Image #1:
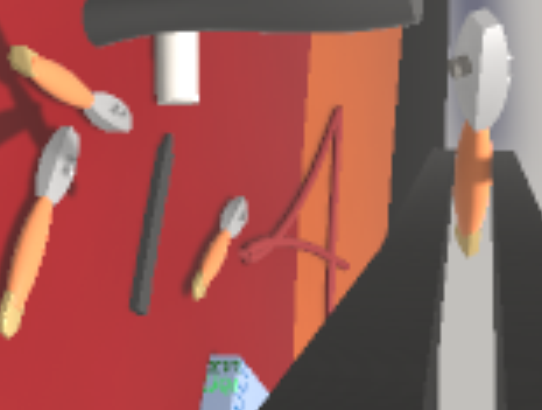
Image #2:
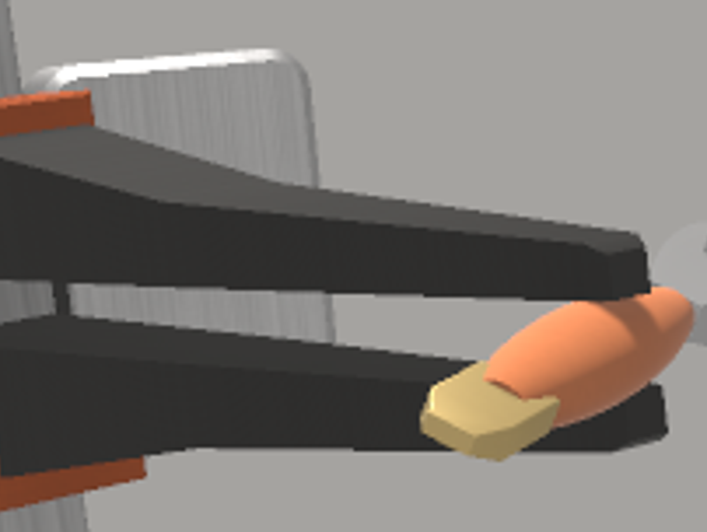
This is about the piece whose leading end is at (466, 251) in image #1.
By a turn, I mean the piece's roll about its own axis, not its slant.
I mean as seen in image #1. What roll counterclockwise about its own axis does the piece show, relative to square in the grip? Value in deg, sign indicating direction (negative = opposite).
29.8
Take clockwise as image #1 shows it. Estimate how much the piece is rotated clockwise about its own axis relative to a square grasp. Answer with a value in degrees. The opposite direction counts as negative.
-29.8
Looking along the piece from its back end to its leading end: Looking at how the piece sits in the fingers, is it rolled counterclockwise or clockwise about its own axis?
Counterclockwise
